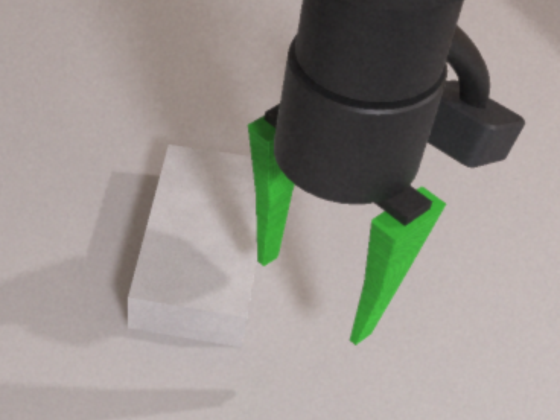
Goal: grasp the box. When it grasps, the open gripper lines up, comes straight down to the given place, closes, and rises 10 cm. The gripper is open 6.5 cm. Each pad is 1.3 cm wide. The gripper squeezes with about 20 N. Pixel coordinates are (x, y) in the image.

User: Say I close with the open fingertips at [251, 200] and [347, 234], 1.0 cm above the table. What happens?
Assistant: A finger hits the box on the way in.
